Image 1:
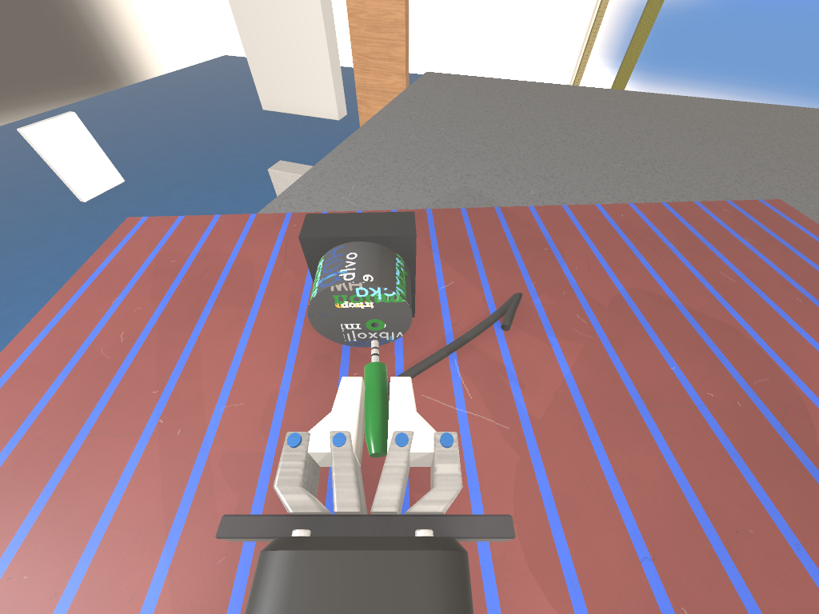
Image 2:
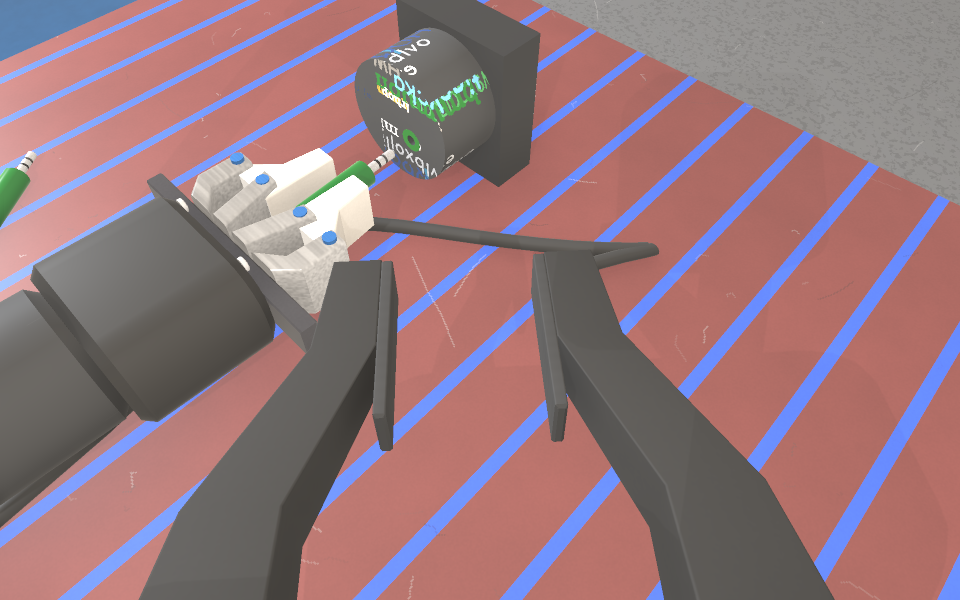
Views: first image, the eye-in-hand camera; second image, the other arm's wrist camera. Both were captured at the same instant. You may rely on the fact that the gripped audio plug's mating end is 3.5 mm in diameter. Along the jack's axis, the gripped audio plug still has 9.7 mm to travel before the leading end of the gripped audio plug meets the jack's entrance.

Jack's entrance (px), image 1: [375, 324]
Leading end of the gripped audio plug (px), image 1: [374, 341]
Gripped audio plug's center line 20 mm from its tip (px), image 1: [375, 380]
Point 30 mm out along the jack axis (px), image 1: [372, 381]
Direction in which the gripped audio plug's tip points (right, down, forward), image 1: [-0.10, -0.76, 0.65]
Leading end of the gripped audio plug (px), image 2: [392, 152]
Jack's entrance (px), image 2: [411, 140]
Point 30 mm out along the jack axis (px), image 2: [350, 180]
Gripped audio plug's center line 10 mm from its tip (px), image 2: [373, 166]
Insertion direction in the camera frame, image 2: [0.68, -0.58, 0.44]
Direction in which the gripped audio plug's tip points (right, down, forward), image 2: [0.63, -0.61, 0.47]
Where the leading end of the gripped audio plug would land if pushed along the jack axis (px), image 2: [411, 140]
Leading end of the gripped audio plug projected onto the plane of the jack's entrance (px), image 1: [375, 324]
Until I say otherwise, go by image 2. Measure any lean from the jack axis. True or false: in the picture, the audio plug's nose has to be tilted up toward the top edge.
False
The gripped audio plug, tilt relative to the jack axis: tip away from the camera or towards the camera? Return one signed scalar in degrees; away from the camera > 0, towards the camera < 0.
2.4
